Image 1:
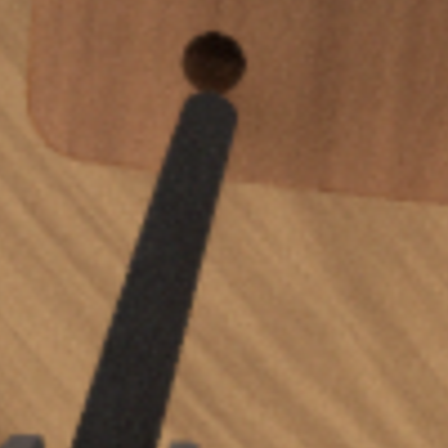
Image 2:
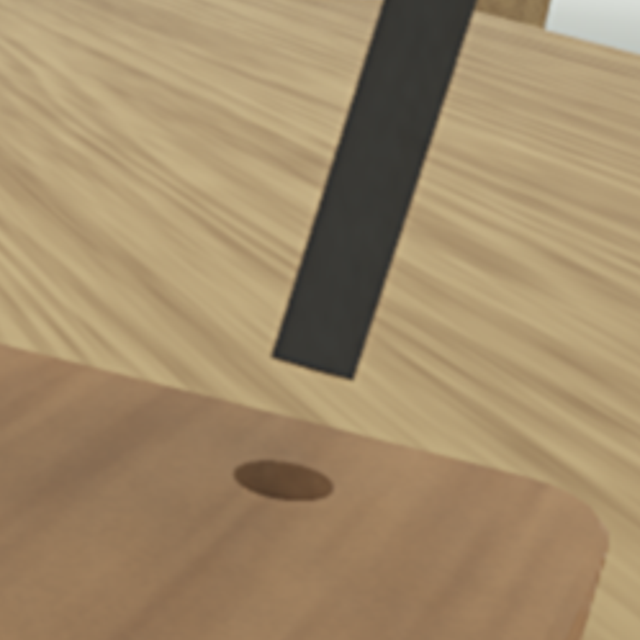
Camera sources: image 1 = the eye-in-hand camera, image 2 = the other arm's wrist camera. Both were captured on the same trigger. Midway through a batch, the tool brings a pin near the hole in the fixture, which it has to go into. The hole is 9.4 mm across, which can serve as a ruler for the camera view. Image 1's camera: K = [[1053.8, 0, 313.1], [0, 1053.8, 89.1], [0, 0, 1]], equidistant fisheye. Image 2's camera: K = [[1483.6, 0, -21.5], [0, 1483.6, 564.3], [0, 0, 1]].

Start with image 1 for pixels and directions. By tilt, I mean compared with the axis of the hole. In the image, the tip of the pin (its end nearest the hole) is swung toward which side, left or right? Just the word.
right
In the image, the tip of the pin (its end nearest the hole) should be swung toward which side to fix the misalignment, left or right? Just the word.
left
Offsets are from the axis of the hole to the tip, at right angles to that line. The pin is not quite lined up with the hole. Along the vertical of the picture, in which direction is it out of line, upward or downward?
Downward
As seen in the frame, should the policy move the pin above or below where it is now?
Above
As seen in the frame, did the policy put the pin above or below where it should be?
Below
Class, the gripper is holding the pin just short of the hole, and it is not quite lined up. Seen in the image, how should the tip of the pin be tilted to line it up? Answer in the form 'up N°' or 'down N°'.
down 21°
